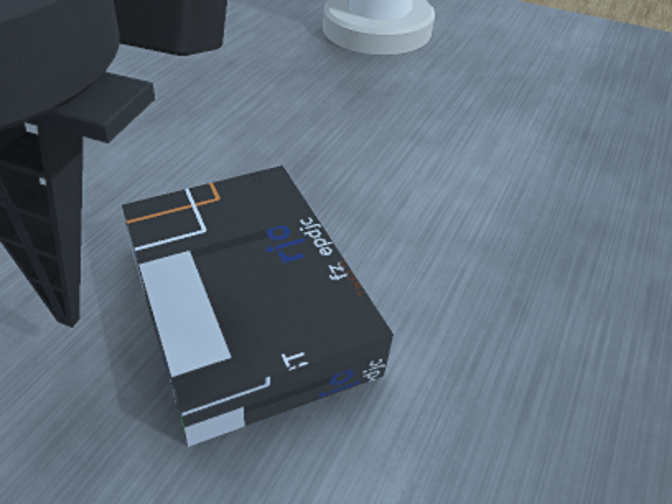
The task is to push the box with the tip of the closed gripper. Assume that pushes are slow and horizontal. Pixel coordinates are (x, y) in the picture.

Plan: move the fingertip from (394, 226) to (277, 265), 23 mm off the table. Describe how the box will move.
It slides along with almost no turn.
